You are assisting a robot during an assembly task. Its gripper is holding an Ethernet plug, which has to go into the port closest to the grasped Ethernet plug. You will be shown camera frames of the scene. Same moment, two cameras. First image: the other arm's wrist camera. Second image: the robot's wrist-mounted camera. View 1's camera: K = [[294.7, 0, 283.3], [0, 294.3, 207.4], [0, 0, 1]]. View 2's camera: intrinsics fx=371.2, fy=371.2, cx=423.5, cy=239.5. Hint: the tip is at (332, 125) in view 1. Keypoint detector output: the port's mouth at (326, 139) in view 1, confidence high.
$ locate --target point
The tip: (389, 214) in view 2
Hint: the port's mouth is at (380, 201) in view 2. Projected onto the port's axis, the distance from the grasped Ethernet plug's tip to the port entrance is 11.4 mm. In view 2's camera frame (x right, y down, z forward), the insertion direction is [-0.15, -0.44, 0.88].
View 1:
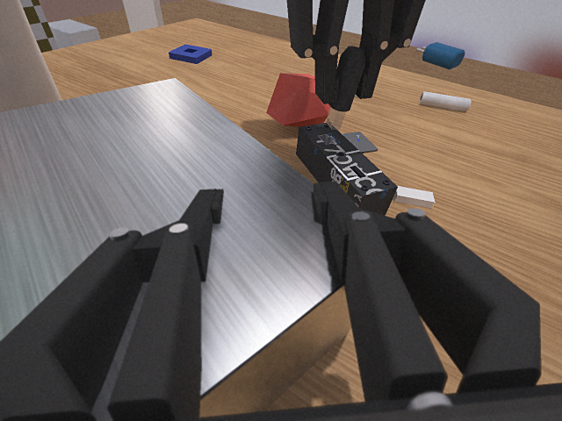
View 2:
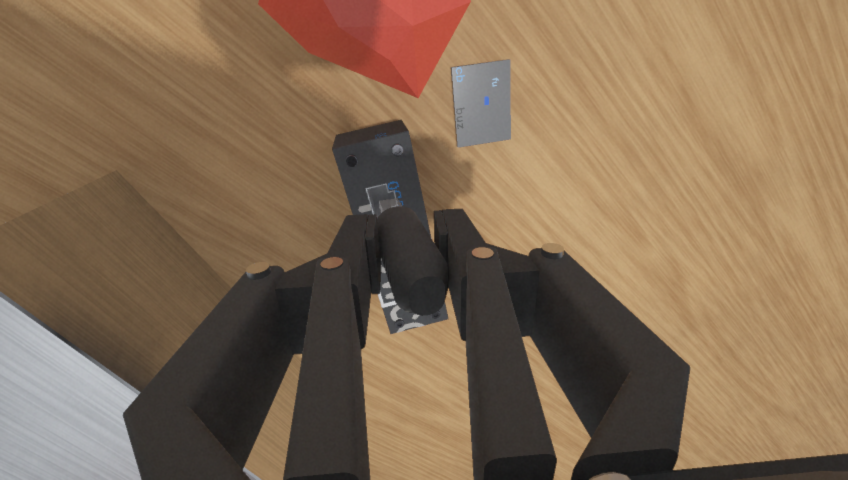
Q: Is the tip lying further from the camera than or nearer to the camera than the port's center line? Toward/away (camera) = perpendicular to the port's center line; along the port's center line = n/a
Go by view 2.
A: further
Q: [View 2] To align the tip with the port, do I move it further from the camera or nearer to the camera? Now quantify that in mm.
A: nearer, 1.0 mm
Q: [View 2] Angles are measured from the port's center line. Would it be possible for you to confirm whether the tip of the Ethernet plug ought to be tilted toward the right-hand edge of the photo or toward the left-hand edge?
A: It ought to be tilted toward the right-hand edge.
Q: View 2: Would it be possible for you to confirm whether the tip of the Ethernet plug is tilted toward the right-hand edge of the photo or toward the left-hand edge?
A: It is tilted toward the left-hand edge.
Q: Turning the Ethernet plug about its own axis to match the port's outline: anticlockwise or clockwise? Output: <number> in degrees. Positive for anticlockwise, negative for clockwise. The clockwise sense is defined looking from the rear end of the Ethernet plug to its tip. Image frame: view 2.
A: 9
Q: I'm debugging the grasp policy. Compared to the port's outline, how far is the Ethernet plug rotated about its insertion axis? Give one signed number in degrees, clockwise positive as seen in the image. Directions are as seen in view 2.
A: 9°
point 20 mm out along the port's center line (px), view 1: (331, 114)
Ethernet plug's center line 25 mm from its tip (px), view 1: (342, 92)
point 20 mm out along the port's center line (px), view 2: (383, 222)
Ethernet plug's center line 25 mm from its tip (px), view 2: (403, 245)
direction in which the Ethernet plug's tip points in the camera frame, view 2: [-0.25, -0.43, 0.87]
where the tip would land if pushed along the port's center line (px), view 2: (387, 203)
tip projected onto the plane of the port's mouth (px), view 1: (329, 139)
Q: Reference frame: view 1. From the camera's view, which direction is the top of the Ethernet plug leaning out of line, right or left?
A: Right
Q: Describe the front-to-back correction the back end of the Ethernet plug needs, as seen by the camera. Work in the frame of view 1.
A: Leaning toward the camera
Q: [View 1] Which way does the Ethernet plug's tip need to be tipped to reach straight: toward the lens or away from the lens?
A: Away from the lens, by 3°.
